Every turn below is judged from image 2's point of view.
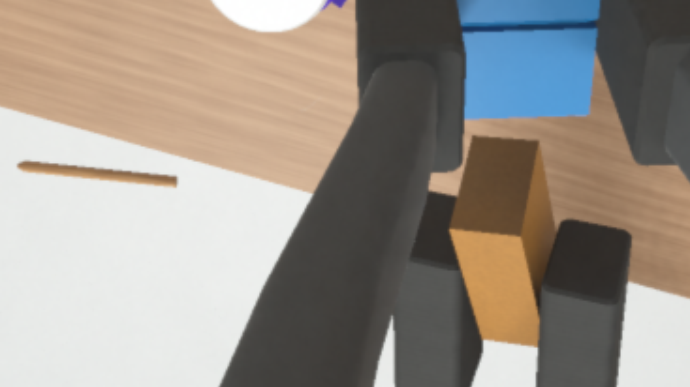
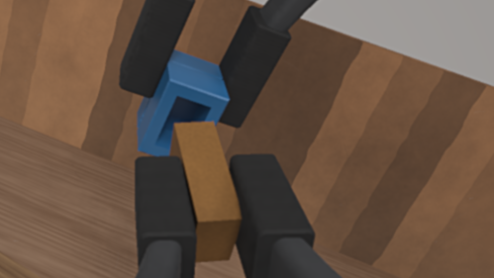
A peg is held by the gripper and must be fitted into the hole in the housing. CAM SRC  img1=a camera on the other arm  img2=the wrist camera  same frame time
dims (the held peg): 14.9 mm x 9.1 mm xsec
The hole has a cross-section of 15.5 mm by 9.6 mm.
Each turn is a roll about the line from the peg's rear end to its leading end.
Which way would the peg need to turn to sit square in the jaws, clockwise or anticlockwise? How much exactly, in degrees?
anticlockwise, 3 degrees
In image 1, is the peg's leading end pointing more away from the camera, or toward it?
toward
